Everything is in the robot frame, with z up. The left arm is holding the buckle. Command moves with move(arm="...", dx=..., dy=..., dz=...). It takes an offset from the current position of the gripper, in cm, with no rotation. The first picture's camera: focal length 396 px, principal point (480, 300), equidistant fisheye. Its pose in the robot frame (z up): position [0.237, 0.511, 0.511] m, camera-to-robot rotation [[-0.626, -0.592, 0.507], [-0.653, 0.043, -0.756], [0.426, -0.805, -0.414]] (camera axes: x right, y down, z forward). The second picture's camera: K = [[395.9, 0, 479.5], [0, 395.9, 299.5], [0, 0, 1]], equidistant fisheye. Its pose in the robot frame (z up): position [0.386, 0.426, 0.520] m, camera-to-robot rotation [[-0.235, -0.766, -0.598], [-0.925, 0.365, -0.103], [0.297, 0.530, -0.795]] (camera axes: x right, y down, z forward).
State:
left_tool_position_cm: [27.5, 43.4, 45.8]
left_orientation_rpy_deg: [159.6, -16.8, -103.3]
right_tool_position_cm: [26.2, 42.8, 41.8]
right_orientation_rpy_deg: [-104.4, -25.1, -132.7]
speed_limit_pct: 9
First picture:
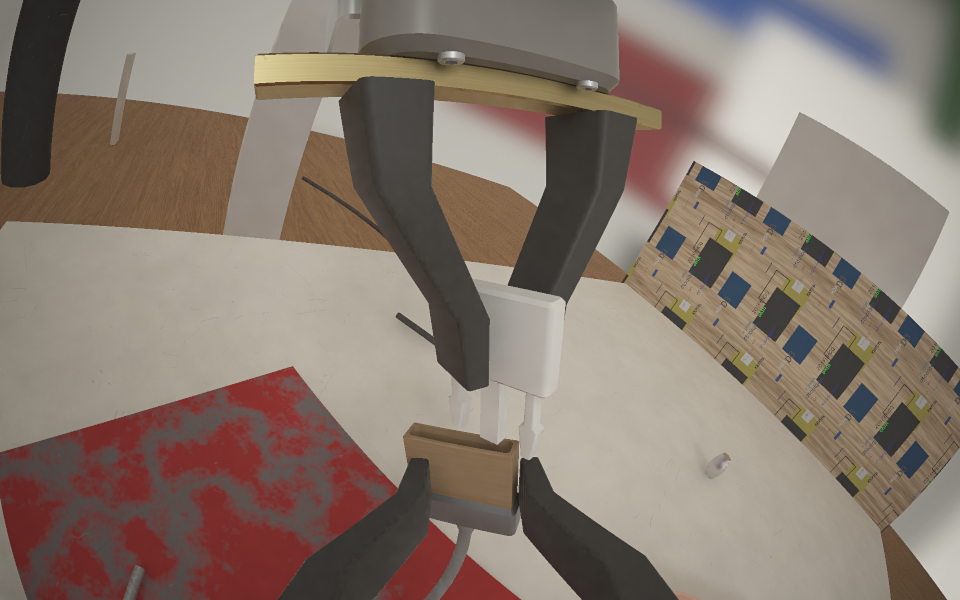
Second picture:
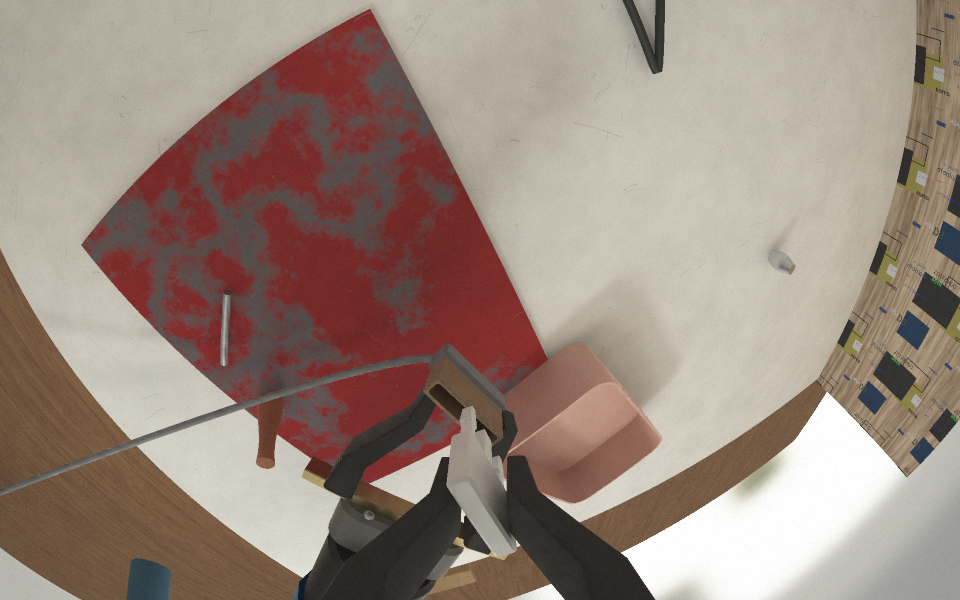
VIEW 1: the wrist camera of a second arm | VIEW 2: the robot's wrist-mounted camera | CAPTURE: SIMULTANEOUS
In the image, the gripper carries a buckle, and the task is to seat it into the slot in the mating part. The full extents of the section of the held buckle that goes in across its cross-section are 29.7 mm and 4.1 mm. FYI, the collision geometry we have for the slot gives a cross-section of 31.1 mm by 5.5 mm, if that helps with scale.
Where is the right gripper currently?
[26.2, 42.8, 41.8]
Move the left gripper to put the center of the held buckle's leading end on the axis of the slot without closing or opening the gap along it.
move(arm="left", dx=0.8, dy=0.4, dz=-0.5)
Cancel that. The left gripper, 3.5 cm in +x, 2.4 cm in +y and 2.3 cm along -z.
move(arm="left", dx=3.5, dy=2.4, dz=-2.3)
